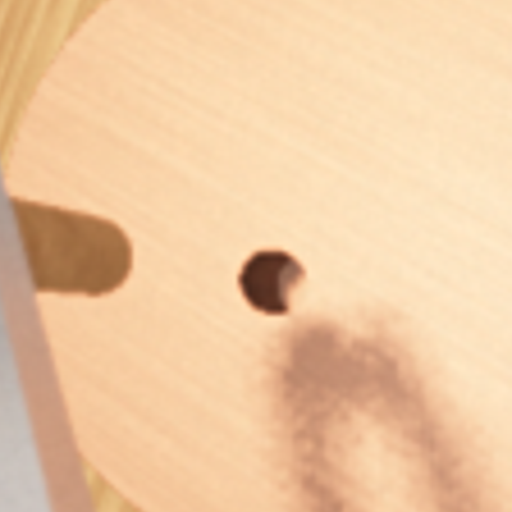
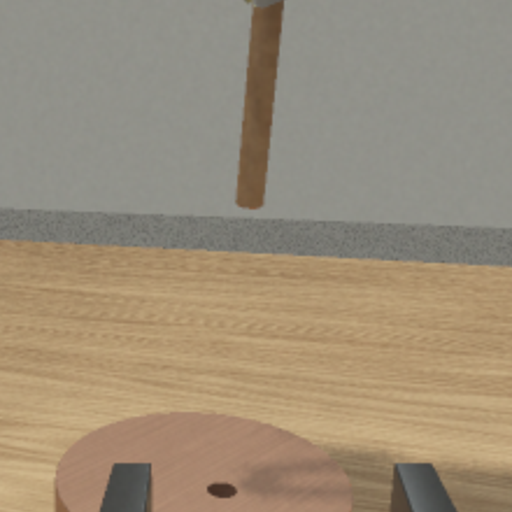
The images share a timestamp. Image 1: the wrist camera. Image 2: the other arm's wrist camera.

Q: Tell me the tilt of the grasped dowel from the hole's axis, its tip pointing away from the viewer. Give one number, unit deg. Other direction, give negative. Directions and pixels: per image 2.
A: 0
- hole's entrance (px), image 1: [272, 281]
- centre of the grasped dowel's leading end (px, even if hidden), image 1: [95, 256]
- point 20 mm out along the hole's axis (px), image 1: [243, 277]
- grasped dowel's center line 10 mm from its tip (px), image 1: [63, 251]
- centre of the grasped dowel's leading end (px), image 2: [249, 205]
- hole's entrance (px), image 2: [222, 490]
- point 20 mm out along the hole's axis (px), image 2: [227, 431]
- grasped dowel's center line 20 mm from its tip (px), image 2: [256, 127]
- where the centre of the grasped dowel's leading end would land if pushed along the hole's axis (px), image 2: [222, 490]
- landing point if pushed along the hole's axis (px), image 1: [272, 281]
